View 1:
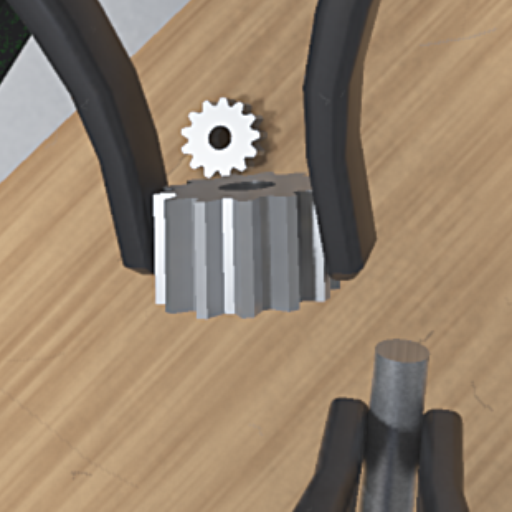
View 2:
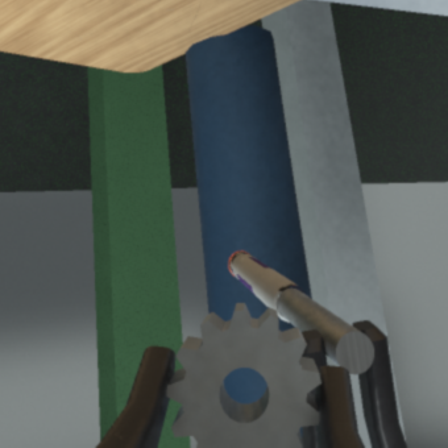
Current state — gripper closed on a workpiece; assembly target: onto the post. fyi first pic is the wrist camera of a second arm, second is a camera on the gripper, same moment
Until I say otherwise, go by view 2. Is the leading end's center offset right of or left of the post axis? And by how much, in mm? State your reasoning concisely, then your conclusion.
Leading end at (245, 378), post at (355, 352)
Gap along the axis ≈ 5.3 mm
Pushed straight on, it lands at (241, 371)
Its miss has a component of 113.6 px left
Scale that way ≈ 5.29 px/mm
Offset = 113.6 / 5.29 = 21.5 mm
Answer: left, 21.5 mm
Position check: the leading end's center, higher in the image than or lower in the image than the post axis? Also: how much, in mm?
lower, 2.5 mm
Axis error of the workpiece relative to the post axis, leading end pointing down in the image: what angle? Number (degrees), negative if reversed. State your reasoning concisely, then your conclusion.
Leading end at (245, 378)
10 mm back along its center line: (244, 389)
If it were straight, that would be at (254, 393)
The difference has a component of 4.0 px up in the image
At about 6.7 px/mm, that's 4.0 / 6.7 = 0.6 mm
Its rear end leans asin(0.6 / 10) = 3° that way, so its leading end points down in the image
Answer: +3
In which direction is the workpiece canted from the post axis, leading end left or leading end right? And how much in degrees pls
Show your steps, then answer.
Leading end at (245, 378)
10 mm back along its center line: (244, 389)
If it were straight, that would be at (254, 393)
The difference has a component of 9.5 px left
At about 6.02 px/mm, that's 9.5 / 6.02 = 1.6 mm
Its rear end leans asin(1.6 / 10) = 9° that way, so its leading end points right
Answer: right, 9 degrees
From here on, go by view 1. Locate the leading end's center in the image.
(249, 292)
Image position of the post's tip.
(402, 350)
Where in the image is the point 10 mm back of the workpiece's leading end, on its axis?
(247, 217)
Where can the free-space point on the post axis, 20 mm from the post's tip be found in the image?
(417, 202)
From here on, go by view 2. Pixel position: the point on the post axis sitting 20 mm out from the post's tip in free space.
(388, 379)
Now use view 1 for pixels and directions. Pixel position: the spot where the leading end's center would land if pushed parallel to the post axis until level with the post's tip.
(245, 330)
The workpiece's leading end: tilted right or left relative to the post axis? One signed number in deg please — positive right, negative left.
+8
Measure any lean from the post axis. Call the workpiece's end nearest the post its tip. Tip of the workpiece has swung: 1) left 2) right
2
